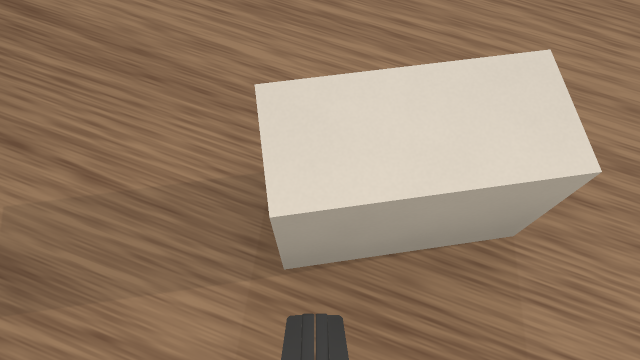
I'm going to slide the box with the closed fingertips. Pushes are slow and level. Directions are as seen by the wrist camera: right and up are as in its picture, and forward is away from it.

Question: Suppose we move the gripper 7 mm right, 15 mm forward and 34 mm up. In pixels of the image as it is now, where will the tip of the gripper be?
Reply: (346, 165)

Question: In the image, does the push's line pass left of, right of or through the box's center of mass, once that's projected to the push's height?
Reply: Left of it

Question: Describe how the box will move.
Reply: It slides, and turns clockwise by about 20° (seen from above).

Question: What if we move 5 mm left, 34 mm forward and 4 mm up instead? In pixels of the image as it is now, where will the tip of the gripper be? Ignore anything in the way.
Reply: (298, 276)

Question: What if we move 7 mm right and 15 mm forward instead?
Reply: (345, 306)

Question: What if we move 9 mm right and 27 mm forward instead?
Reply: (350, 295)
